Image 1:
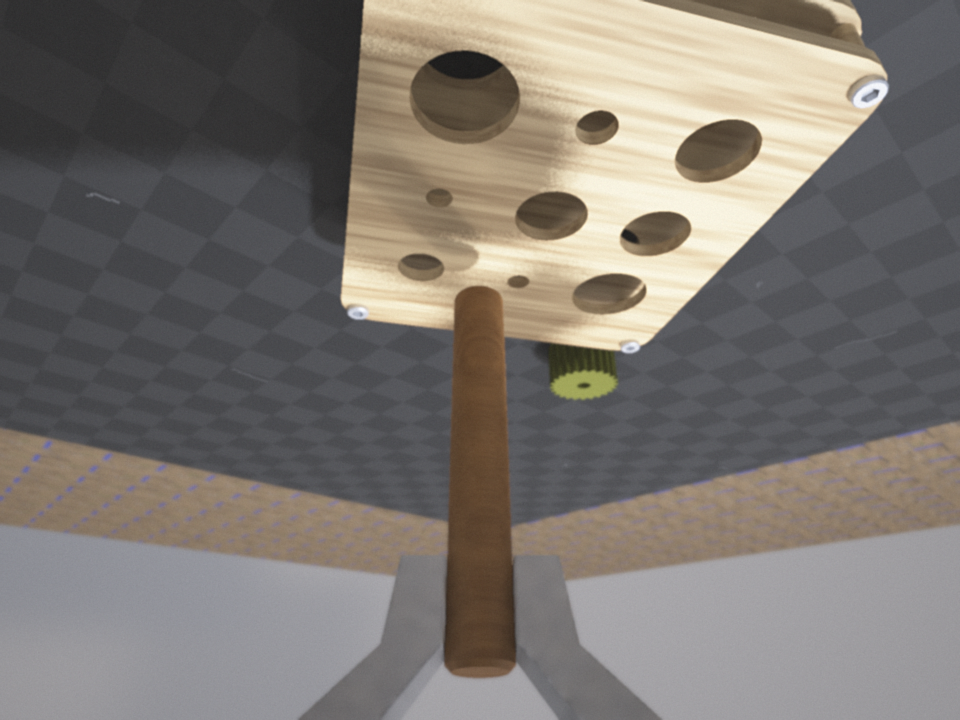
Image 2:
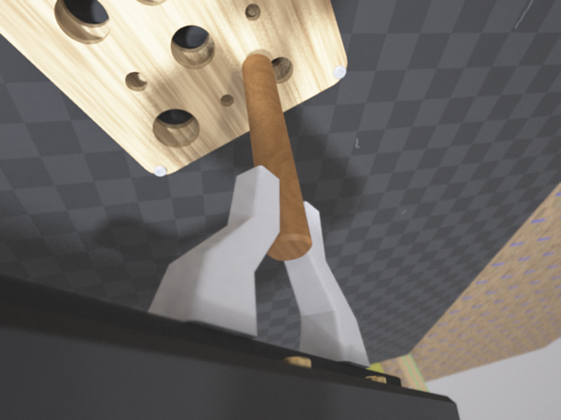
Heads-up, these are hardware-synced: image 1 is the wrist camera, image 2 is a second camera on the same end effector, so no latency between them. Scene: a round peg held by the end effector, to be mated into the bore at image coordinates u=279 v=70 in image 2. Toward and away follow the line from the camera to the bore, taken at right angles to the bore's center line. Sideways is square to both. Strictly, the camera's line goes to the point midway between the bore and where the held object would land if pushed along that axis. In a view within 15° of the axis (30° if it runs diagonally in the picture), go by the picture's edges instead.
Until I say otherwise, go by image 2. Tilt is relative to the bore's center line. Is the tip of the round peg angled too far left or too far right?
Too far right
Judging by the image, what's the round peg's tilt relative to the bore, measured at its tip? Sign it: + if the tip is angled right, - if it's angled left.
9°
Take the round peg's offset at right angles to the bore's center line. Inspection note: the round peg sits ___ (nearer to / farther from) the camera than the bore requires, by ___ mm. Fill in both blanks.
Nearer to, 15.1 mm
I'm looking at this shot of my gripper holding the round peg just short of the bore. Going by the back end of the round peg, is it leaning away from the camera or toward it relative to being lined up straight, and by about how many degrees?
Away from the camera, 2°
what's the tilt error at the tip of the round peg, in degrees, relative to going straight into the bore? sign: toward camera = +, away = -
+2°
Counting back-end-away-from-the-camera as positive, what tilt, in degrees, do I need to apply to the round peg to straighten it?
-2 degrees
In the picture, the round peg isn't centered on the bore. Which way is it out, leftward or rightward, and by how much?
Leftward, 8.1 mm
